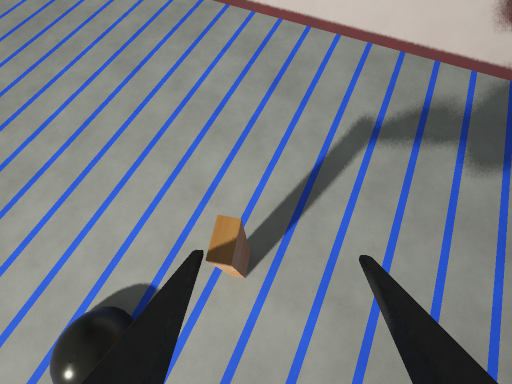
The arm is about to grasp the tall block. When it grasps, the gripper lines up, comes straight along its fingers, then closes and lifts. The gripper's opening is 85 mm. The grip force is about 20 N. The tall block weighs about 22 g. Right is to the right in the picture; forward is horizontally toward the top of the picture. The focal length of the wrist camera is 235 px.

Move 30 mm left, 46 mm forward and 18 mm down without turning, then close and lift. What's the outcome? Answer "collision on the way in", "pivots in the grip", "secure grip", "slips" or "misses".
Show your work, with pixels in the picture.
Open fingertips: (172, 189) and (293, 192)
Their height above the table: 85 mm
Way in: clear.
The fingers overlap it by 46 mm from their tips.
Width at the pads: 15 mm
Once gripped, the pads press on it head-on.
Weight: about 22 g
Center of mass: (235, 254)
The pads can hold that.
Answer: secure grip

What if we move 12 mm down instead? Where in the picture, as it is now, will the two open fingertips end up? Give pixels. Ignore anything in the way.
(208, 256) and (351, 261)

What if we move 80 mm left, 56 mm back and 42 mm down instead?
(84, 354) and (218, 360)

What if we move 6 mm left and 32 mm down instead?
(205, 260) and (331, 264)

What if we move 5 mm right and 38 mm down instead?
(222, 261) and (345, 265)

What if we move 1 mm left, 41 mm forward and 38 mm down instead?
(217, 206) and (328, 209)

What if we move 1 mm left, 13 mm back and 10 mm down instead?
(204, 278) and (355, 284)

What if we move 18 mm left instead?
(171, 252) and (326, 257)

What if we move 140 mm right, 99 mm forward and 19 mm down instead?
(398, 127) and (510, 128)
